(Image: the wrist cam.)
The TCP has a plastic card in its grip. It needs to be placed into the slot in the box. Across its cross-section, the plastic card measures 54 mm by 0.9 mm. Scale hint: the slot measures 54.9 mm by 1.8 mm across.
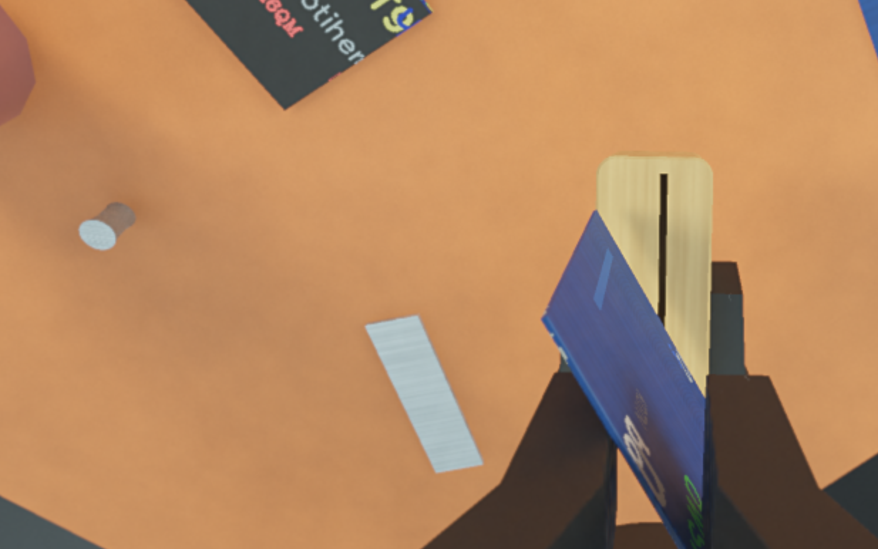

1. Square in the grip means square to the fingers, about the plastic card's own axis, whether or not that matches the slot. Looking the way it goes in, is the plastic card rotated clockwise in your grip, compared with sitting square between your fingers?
No

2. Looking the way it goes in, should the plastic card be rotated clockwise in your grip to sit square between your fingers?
Yes

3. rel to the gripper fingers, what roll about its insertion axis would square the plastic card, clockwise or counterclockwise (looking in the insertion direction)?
clockwise

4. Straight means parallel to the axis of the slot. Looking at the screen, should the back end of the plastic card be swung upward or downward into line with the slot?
upward

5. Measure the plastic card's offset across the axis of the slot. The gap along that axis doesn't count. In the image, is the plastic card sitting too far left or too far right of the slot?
Left

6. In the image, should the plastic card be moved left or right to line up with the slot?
Right

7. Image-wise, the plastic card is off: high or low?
Low

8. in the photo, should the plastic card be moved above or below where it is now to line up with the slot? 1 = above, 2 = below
1

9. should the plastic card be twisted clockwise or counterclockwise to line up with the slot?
clockwise
